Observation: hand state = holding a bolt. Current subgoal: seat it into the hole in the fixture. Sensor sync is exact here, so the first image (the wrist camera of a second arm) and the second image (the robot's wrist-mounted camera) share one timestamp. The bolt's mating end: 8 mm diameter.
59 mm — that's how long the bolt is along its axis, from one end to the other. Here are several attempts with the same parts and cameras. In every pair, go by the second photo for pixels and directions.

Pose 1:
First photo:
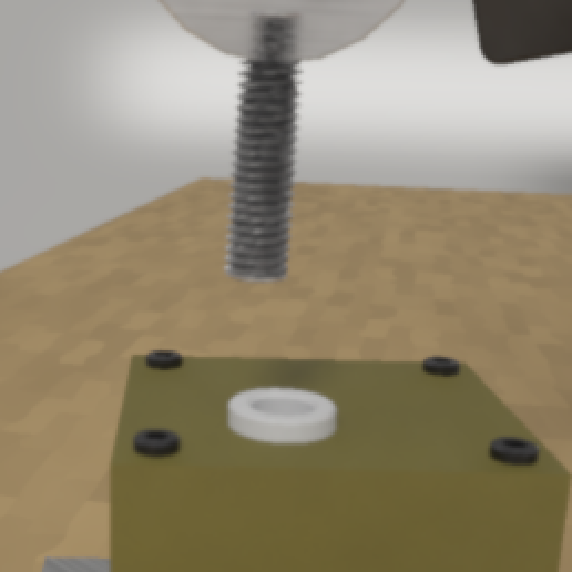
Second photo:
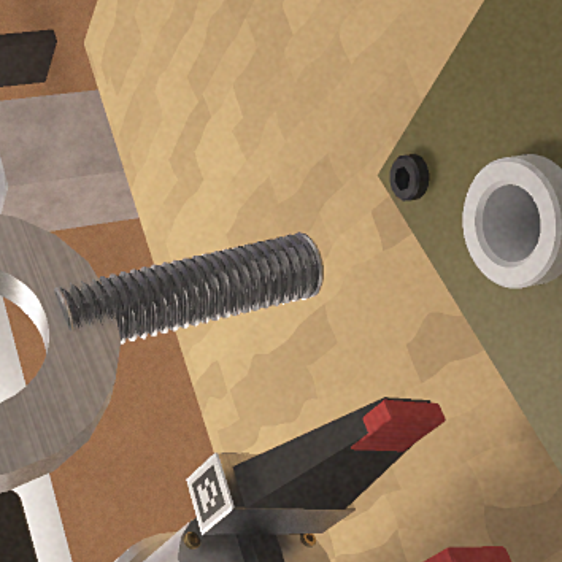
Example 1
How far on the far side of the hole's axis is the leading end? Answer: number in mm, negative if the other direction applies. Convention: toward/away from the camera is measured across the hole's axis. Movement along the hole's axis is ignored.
10.2
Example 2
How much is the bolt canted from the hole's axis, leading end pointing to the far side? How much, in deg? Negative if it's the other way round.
-2
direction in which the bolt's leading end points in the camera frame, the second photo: [0.95, -0.23, 0.21]

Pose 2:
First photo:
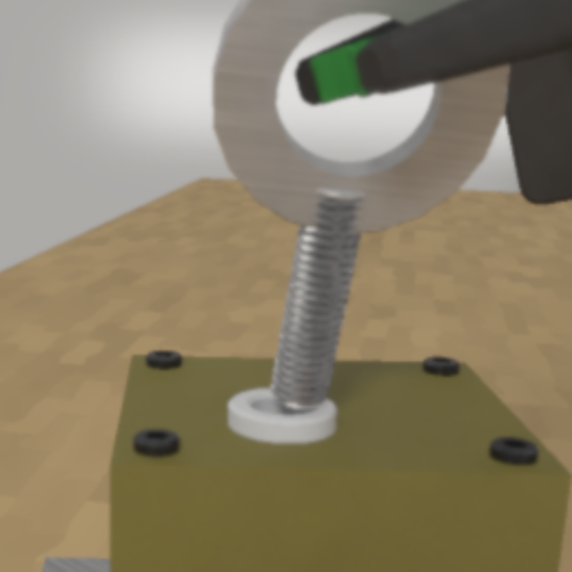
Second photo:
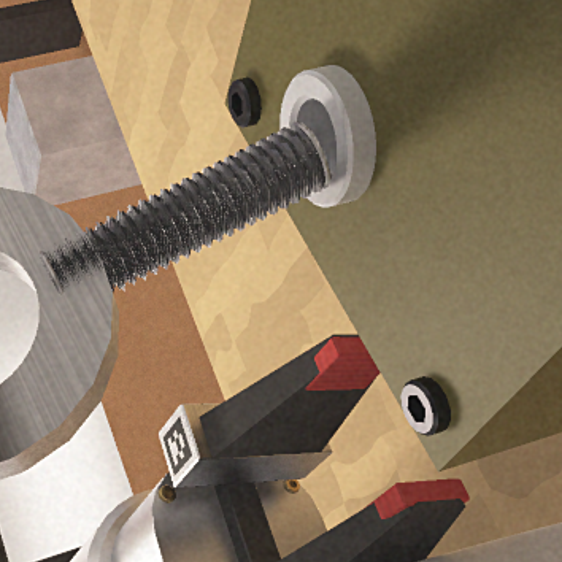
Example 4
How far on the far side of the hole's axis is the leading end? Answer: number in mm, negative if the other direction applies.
-1.7
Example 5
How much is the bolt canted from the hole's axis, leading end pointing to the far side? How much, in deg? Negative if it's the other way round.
-9
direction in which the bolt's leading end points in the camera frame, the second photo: [0.89, -0.45, -0.02]

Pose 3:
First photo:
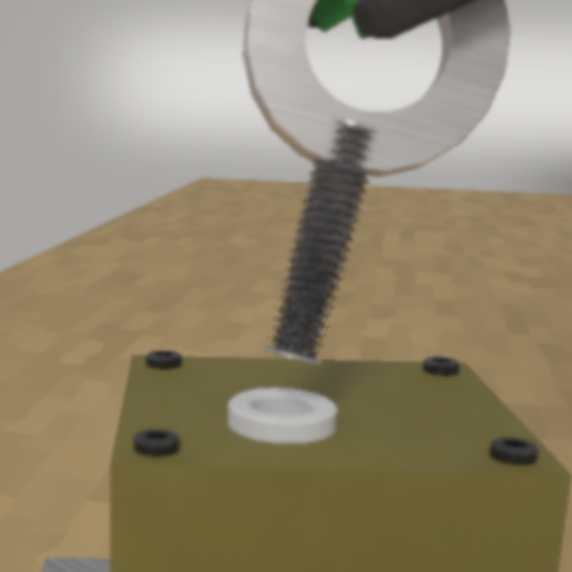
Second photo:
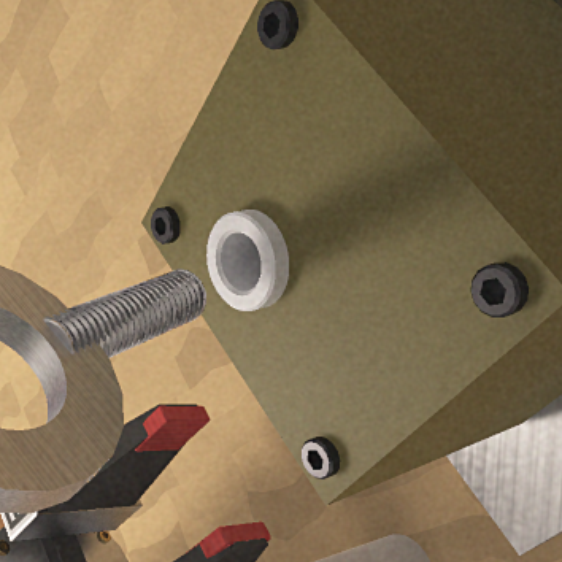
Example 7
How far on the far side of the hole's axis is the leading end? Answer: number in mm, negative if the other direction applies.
3.9
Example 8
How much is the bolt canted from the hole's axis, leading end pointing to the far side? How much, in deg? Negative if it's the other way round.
18
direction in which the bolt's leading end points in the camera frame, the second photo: [0.65, -0.27, 0.71]

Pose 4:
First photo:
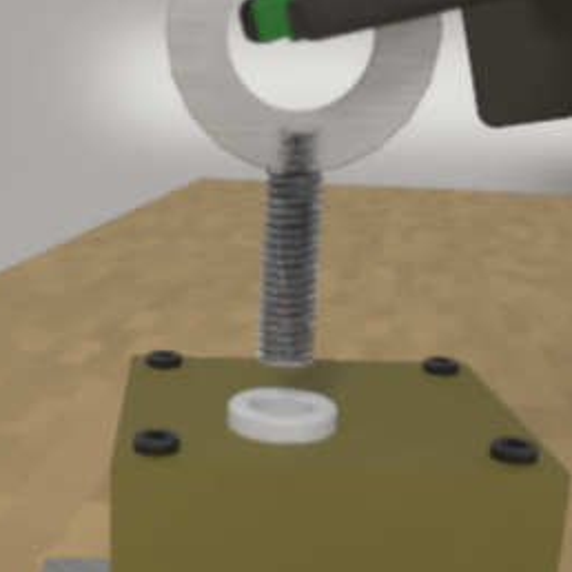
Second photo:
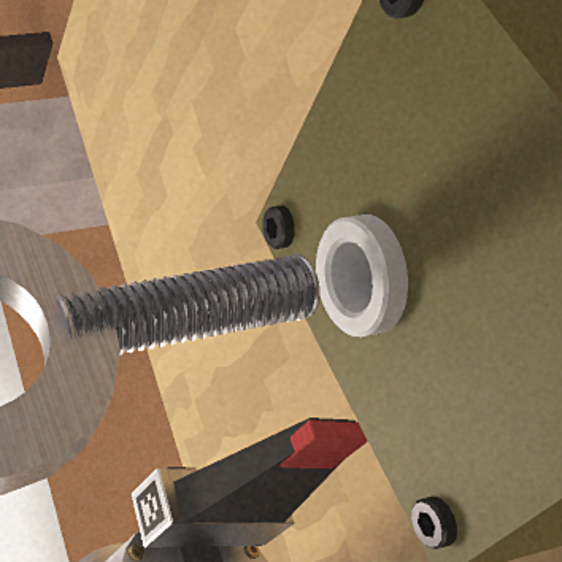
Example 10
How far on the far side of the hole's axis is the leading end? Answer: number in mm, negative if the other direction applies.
0.0
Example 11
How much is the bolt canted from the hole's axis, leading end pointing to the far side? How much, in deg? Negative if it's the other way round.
0
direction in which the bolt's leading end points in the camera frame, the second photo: [0.95, -0.18, 0.25]
